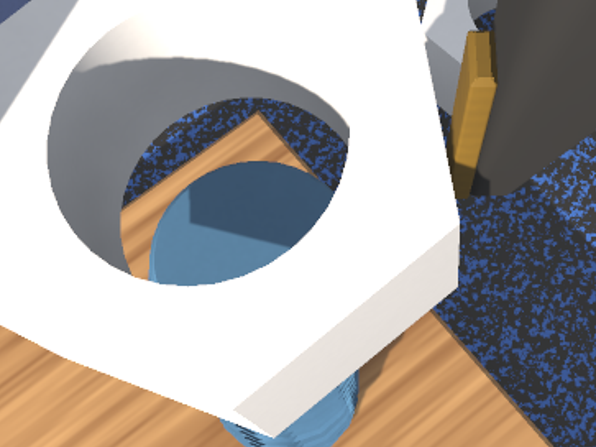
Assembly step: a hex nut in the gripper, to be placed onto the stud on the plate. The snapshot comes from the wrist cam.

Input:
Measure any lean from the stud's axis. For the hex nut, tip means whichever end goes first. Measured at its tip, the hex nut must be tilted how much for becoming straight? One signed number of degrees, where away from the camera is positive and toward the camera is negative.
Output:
-3°
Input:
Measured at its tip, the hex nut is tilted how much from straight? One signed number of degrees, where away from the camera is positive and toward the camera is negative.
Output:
+3°
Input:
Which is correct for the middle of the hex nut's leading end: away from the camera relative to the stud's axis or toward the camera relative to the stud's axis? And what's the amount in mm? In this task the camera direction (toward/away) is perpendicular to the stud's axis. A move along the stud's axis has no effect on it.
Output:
0.1 mm away
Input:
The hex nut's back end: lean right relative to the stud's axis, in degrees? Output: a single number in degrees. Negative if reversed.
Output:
-6
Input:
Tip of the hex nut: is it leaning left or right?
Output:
Right.
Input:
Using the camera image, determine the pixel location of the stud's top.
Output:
(254, 254)
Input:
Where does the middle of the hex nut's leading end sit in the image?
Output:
(242, 214)
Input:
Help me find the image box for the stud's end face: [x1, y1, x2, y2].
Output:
[154, 163, 354, 351]
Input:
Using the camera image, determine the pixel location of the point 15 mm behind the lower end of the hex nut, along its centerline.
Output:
(210, 160)
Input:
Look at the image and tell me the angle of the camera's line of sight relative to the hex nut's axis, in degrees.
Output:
21
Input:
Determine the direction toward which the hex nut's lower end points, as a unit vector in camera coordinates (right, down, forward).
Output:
[0.12, 0.25, 0.96]
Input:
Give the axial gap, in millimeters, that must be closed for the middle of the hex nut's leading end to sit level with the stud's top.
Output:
11.5 mm
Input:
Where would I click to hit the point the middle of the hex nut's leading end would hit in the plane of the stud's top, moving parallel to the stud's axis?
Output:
(252, 254)
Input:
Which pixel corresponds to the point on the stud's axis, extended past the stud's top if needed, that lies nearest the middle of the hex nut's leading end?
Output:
(244, 214)
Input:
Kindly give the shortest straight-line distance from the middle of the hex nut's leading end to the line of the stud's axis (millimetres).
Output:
0.2
